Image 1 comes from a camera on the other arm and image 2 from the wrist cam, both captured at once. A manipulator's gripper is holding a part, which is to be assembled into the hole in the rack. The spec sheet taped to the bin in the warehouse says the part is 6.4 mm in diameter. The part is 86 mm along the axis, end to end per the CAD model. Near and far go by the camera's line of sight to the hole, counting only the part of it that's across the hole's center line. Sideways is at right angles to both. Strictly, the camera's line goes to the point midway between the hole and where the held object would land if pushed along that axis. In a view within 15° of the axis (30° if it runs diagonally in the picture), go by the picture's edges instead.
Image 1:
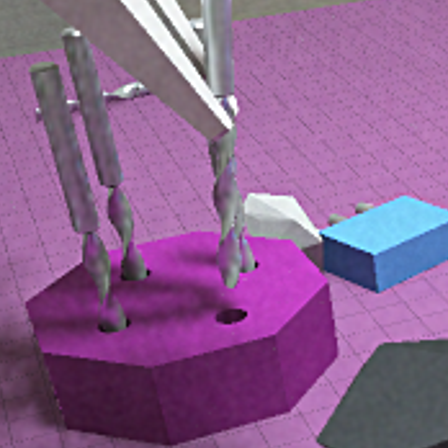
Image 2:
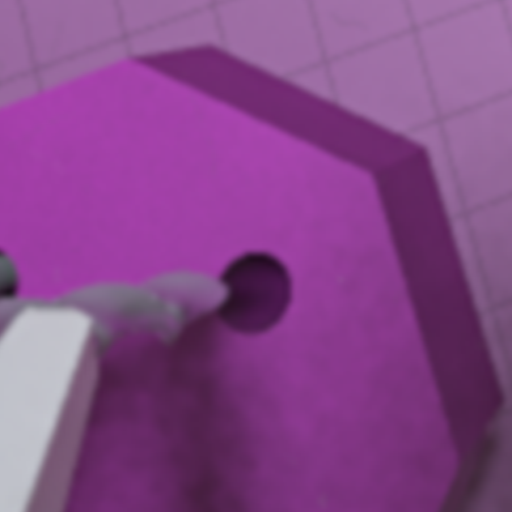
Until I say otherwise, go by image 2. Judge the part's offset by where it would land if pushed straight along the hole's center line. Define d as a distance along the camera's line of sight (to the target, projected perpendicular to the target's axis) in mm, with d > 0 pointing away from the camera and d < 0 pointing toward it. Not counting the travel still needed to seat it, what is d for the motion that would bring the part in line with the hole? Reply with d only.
-2.2

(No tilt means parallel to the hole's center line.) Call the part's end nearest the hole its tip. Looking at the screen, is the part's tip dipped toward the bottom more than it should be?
Yes

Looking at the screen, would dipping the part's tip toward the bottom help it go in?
No

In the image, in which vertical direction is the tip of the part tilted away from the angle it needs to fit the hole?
Down

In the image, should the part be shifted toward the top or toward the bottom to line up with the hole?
Toward the bottom
